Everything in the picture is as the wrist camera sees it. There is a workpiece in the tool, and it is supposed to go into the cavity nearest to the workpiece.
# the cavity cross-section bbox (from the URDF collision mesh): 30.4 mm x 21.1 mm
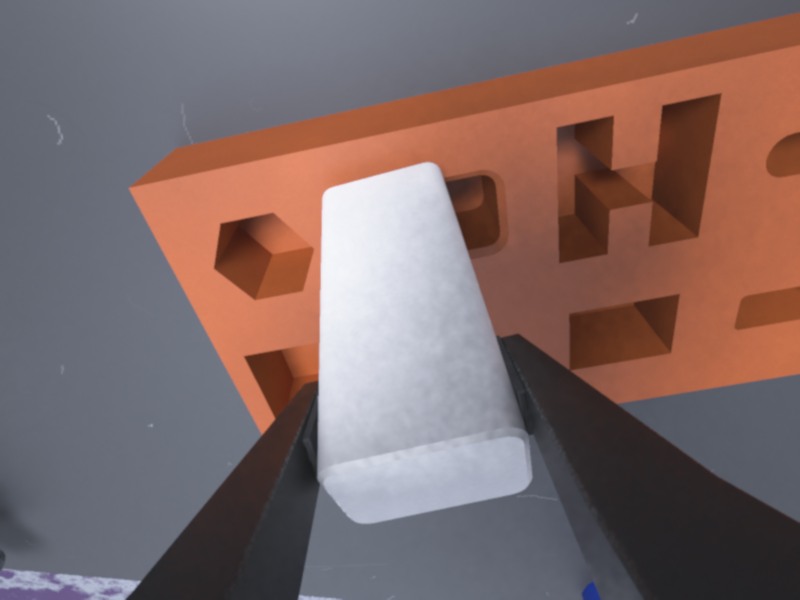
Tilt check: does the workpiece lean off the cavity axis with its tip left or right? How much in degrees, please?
left, 2.5°
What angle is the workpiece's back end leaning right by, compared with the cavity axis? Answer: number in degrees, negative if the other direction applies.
2.5
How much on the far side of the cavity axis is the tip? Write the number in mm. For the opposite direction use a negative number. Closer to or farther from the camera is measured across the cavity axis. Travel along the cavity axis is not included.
-8
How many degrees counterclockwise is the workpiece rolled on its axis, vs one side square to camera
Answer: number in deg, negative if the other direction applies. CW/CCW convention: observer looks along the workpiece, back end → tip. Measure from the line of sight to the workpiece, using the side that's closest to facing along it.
6.9
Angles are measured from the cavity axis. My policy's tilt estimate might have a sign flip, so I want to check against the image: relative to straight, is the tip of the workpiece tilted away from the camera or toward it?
The tip is tilted toward the camera.
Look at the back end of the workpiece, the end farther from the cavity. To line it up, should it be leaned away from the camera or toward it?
Toward it
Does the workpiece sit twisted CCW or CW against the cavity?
It sits twisted 2.8° CCW.
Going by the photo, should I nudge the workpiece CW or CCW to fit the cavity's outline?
Nudge it 2.8° CW.
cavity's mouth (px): [442, 223]
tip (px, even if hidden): [388, 207]
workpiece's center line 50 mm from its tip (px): [412, 364]
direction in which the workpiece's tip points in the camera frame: [-0.11, -0.69, 0.72]
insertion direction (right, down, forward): [-0.04, -0.55, 0.83]
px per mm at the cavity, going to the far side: 3.4
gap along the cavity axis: 2 mm
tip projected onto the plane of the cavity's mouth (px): [387, 204]
